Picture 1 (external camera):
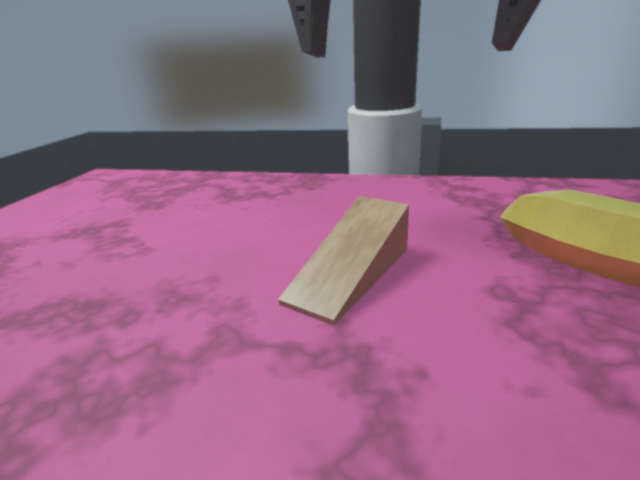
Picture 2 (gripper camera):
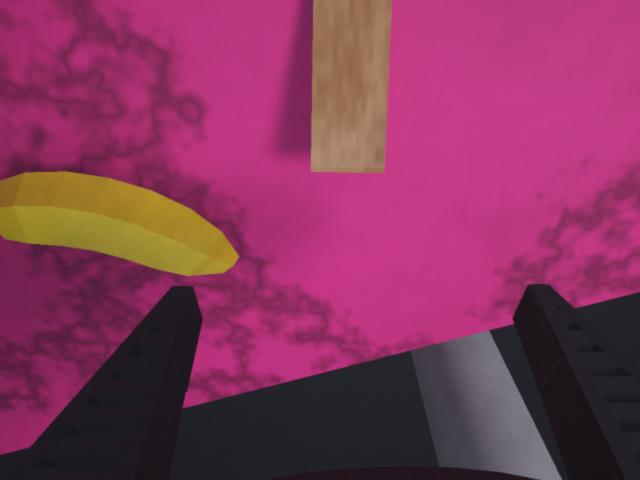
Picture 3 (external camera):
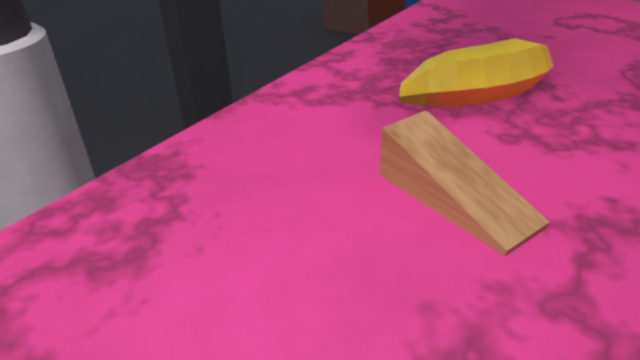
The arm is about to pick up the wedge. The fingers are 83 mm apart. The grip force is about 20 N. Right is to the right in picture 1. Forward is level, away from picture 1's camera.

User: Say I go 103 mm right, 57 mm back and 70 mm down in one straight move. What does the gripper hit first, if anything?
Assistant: The banana
